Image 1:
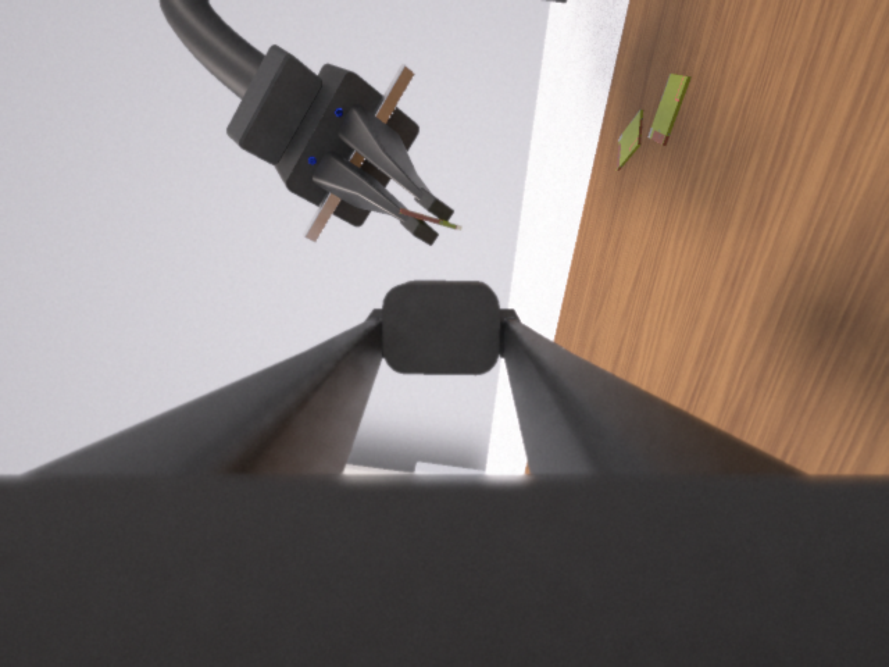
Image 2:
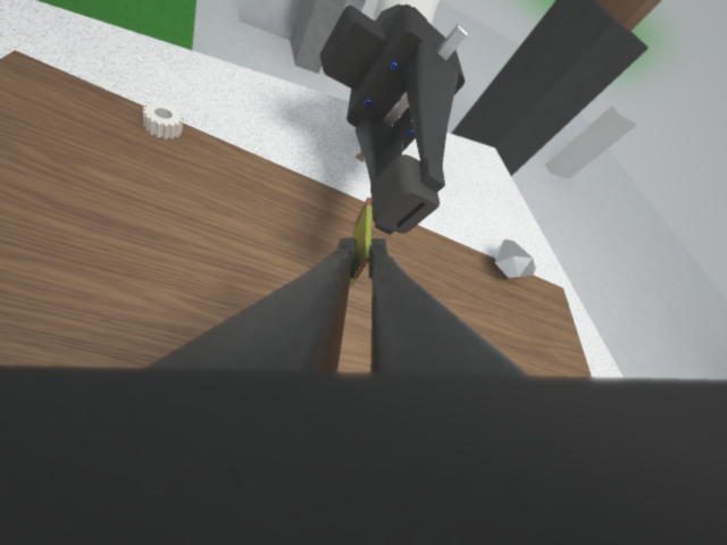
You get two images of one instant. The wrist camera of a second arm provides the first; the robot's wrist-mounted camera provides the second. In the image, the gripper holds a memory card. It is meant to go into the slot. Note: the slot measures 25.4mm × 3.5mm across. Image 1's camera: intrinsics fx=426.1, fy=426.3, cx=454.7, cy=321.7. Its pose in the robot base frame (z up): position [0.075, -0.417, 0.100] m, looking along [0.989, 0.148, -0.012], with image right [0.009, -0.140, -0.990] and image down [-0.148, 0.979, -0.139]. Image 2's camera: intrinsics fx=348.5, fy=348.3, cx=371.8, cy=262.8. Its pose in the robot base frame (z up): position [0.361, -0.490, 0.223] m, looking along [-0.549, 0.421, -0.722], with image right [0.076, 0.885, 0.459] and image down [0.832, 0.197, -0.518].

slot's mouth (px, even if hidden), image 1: (446, 324)
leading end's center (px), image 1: (428, 218)
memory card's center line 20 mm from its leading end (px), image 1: (434, 220)
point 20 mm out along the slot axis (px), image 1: (448, 316)
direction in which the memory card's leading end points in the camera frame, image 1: [-0.09, 0.21, -0.97]
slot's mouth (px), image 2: (408, 216)
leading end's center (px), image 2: (361, 213)
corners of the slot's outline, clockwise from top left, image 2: (393, 226), (421, 202), (426, 204), (397, 228)
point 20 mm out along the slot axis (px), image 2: (413, 244)
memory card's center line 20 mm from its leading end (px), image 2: (359, 249)
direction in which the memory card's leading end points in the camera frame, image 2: [0.02, -0.85, 0.53]
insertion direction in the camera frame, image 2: [-0.06, -0.85, 0.53]
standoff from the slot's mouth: 2.19 cm
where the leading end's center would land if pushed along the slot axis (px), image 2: (359, 180)
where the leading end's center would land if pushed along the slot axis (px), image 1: (422, 213)

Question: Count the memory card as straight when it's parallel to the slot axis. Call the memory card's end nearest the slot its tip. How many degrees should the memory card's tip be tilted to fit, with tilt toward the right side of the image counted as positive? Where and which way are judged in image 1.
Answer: 3°

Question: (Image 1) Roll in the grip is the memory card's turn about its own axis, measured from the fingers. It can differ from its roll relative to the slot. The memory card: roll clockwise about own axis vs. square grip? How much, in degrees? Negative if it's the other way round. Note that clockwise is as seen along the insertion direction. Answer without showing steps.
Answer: +18

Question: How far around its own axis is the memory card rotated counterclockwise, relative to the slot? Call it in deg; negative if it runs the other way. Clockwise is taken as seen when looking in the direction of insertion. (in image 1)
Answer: +16

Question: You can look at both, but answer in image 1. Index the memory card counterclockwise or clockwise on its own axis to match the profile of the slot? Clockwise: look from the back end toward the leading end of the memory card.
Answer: clockwise

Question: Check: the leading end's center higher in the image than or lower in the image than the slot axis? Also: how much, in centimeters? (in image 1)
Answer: higher, 3.99 cm

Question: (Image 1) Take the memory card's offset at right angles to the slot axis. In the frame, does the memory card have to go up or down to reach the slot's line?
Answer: It has to go down in the frame.

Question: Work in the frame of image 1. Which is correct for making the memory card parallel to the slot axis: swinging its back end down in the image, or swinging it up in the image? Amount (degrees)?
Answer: down, 4 degrees

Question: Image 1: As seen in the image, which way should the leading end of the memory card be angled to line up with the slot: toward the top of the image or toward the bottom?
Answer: top

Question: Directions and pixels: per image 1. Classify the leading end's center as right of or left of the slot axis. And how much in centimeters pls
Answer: left, 0.83 cm

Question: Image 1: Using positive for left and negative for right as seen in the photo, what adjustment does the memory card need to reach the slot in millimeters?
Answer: -8.3 mm
